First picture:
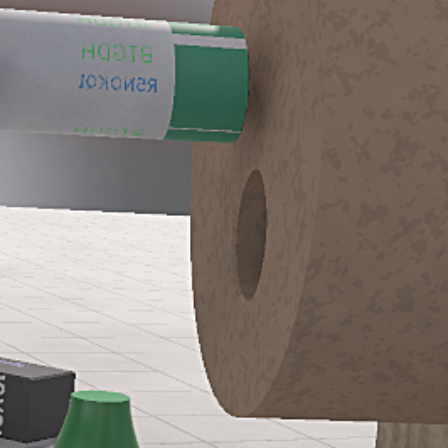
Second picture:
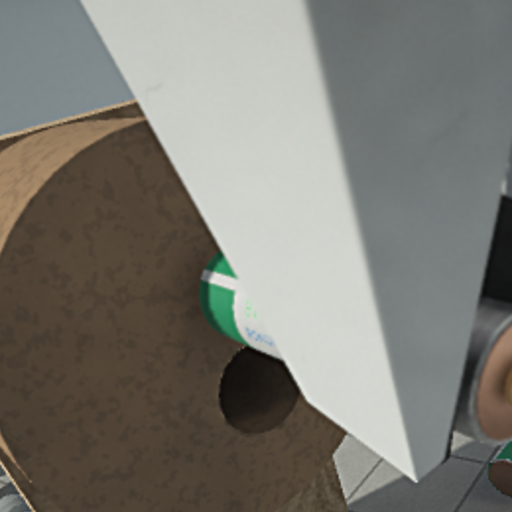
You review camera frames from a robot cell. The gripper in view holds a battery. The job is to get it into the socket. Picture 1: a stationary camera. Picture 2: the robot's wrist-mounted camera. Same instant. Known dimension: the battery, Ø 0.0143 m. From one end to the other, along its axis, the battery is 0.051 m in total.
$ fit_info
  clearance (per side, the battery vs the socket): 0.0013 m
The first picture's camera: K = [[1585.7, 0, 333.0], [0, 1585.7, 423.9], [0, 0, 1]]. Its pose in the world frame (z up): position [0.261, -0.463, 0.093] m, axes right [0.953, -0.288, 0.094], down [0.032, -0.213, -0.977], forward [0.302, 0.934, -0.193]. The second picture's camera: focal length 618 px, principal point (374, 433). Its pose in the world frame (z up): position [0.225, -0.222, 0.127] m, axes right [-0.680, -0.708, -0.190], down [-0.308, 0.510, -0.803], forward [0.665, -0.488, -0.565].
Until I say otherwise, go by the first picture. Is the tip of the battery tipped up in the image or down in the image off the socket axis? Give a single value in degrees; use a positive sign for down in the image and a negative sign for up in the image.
-2
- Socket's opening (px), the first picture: (248, 235)
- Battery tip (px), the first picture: (236, 85)
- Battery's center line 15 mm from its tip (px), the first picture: (118, 77)
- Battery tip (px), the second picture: (239, 291)
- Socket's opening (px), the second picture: (263, 388)
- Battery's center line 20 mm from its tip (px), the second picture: (324, 318)
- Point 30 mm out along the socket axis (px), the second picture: (384, 444)
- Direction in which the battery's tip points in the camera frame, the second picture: [-0.70, -0.33, 0.64]
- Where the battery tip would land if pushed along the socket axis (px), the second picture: (229, 288)
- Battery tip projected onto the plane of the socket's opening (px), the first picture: (260, 88)

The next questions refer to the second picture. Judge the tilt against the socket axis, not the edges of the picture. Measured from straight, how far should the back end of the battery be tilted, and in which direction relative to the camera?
2°, toward the camera

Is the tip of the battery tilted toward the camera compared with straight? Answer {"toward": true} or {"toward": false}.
{"toward": true}
